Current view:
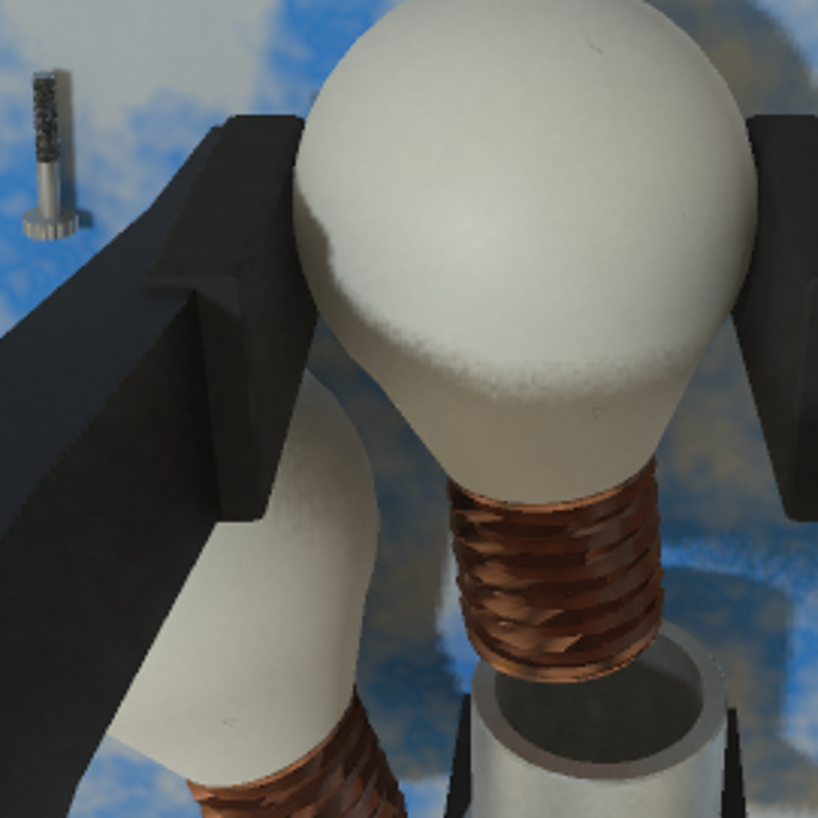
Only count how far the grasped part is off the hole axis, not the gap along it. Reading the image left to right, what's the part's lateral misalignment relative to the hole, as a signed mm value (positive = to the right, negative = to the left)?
-5 mm
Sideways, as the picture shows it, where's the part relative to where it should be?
Too far left
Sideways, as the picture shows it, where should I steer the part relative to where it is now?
Further right
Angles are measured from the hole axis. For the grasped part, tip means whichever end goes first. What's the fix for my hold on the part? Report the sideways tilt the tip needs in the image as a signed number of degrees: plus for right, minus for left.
-5°
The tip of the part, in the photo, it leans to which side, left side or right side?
right
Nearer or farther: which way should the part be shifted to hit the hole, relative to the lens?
Nearer
